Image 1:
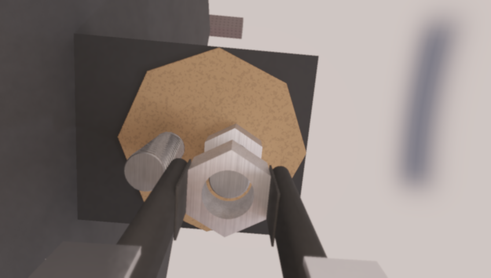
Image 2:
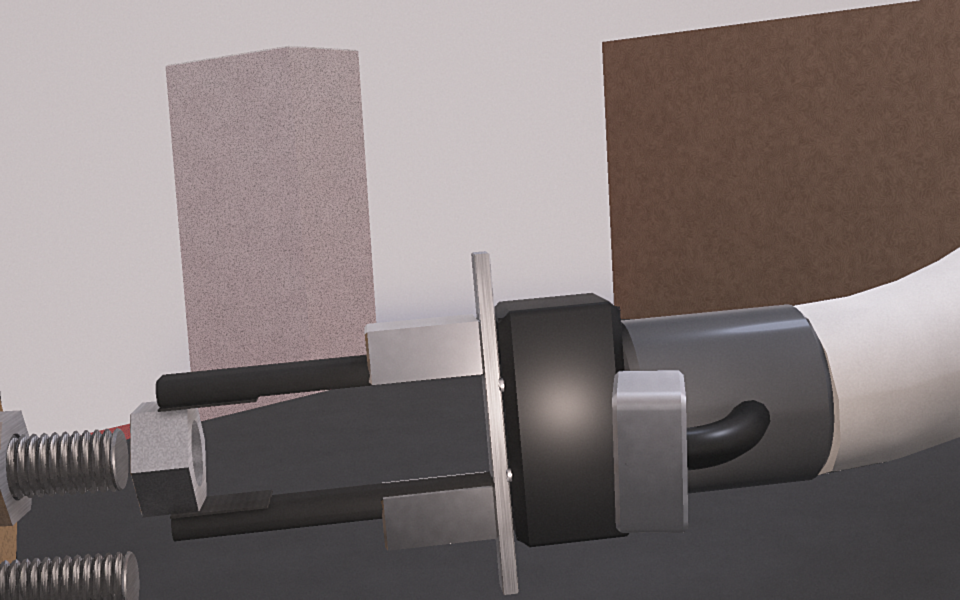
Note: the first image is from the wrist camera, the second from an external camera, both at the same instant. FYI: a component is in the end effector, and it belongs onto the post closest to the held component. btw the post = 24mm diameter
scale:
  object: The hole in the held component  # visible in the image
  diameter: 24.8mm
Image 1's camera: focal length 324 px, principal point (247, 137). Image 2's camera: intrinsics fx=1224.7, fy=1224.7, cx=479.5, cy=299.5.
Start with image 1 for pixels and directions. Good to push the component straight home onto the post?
No. Shift the component 2.7 mm to the far side. Then guide it straight on.
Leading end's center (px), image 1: (229, 179)
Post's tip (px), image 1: (229, 179)
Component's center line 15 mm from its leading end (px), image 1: (228, 190)
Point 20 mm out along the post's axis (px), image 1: (227, 192)
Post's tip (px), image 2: (121, 459)
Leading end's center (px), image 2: (141, 459)
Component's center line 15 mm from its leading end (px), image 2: (182, 454)
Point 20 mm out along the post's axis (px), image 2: (176, 455)
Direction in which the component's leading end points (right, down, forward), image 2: [-0.99, 0.09, -0.08]
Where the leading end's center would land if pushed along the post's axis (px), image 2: (120, 460)
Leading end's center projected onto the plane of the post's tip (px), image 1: (229, 174)
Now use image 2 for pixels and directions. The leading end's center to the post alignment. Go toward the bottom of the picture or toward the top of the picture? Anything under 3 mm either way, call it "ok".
ok
